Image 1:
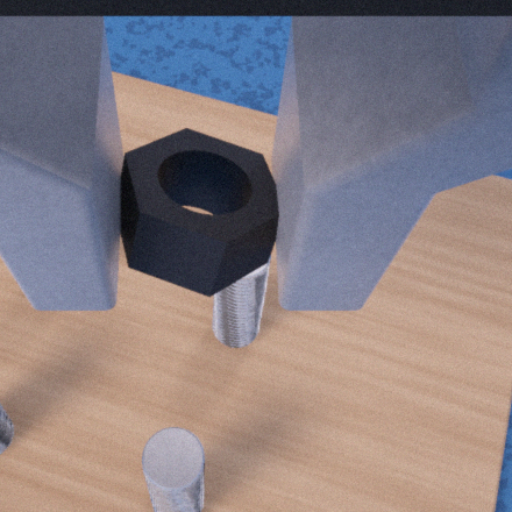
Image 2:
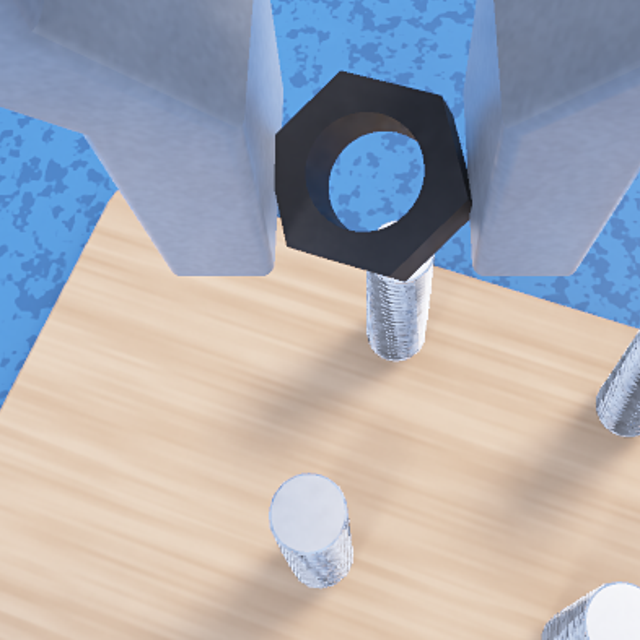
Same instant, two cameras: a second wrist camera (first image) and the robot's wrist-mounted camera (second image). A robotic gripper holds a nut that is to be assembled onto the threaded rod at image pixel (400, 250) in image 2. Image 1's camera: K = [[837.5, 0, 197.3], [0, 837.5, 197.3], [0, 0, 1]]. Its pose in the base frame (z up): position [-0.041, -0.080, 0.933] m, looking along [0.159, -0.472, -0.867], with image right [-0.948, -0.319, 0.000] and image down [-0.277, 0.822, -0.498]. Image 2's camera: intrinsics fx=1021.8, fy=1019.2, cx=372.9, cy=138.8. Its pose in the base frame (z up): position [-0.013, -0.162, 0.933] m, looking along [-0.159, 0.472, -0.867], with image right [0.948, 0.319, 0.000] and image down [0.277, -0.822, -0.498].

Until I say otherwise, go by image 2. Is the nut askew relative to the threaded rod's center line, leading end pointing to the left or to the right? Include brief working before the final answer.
Leading end at (382, 185)
10 mm back along its center line: (360, 168)
If it were straight, that would be at (383, 131)
The difference has a component of 21.7 px to the left
At about 11.87 px/mm, that's 21.7 / 11.87 = 1.8 mm
Its rear end leans asin(1.8 / 10) = 10° that way, so its leading end points to the right
Final answer: Right

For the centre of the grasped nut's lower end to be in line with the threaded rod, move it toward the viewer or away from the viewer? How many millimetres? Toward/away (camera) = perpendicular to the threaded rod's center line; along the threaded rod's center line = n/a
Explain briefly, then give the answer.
Image 2: leading end at (382, 185), threaded rod at (400, 250)
Image 1: leading end at (190, 237), threaded rod at (173, 457)
Let g be the gap along the axis, d the offset away from image 2's camera, and s the offset to the right in image 2
s ≈ -2.3 mm
In image 2 it looks 5.9 mm out along the axis: 0.4 g + 0.92 d + 0.02 s = 5.9
In image 1 it looks 23.5 mm out along the axis: 0.22 g - 0.96 d + 0.17 s = 23.5
Solving: g = 47.2 mm, d = -14.1 mm
Final answer: 14.1 mm away

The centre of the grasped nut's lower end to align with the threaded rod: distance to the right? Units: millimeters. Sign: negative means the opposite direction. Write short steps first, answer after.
Leading end at (382, 185), threaded rod at (400, 250)
Gap along the axis ≈ 46.9 mm
Pushed straight on, it lands at (380, 346)
Its miss has a component of 16.7 px to the left
Scale that way ≈ 7.33 px/mm
Offset = 16.7 / 7.33 = 2.3 mm
Final answer: 2.3

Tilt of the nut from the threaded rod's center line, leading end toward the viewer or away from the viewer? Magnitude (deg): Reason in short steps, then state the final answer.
Leading end at (382, 185)
10 mm back along its center line: (360, 168)
If it were straight, that would be at (383, 131)
The difference has a component of 33.4 px toward the viewer
At about 10.33 px/mm, that's 33.4 / 10.33 = 3.2 mm
Its rear end leans asin(3.2 / 10) = 19° that way, so its leading end points away from the viewer
Final answer: 19° away

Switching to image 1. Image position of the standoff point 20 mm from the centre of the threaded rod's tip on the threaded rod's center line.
(169, 423)

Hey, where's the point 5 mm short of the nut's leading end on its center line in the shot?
(198, 205)

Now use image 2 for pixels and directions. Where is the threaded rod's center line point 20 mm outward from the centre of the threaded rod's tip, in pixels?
(404, 184)

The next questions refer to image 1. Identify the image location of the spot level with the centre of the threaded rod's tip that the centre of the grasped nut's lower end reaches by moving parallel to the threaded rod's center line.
(192, 369)

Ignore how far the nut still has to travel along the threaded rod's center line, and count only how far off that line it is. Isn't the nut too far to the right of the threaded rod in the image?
Yes

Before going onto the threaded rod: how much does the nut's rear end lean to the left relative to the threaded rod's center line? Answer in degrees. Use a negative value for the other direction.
-13

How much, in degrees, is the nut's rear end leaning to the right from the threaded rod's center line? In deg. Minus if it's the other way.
13
